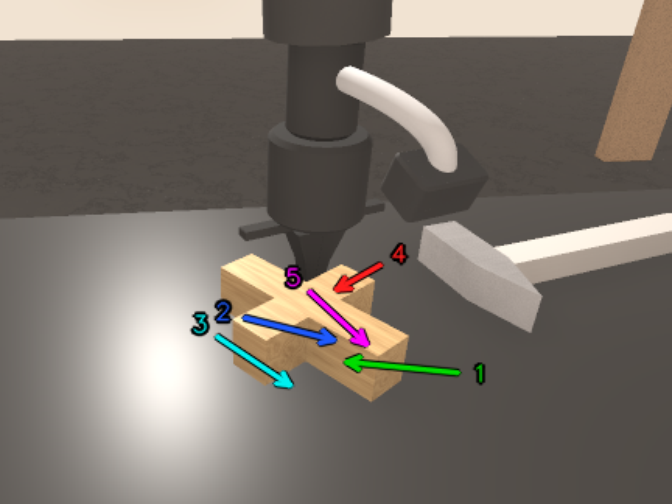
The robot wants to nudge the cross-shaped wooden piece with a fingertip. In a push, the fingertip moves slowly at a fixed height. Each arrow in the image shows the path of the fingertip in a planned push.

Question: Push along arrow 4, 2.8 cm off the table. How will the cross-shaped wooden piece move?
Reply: It slides along with almost no turn.
